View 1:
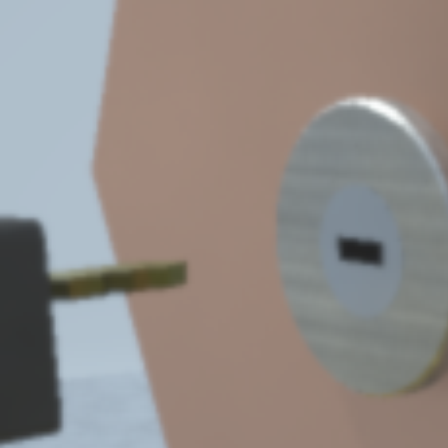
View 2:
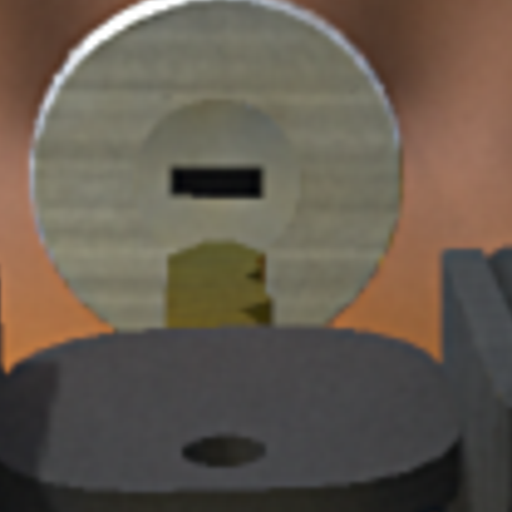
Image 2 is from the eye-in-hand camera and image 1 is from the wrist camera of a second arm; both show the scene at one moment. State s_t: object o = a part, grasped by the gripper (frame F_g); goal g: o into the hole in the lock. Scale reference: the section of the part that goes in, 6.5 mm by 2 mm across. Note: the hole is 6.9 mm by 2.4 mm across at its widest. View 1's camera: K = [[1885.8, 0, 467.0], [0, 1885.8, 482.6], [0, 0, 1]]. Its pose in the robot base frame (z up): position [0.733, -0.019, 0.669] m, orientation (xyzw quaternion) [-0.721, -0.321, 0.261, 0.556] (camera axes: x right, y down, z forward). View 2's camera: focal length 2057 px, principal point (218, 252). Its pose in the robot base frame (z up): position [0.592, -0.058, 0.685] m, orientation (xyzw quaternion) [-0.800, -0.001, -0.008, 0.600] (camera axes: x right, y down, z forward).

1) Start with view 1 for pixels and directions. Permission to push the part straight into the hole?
Not yet. Twist the part 2 degrees clockwise, as seen from its back end. Then guide it straight in.
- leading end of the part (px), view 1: (180, 271)
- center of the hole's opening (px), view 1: (360, 251)
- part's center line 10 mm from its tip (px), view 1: (79, 284)
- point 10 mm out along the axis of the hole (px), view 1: (273, 262)
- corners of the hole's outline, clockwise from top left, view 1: (337, 235), (383, 241), (383, 267), (338, 260)
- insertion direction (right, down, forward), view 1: [0.75, -0.18, 0.63]
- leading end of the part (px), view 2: (219, 256)
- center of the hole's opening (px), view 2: (216, 182)
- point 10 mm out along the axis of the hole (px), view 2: (217, 217)
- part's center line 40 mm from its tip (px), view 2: (225, 501)
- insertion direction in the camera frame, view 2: [-0.01, -0.28, 0.96]
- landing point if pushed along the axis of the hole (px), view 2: (217, 180)
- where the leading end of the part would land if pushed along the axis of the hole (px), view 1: (360, 249)
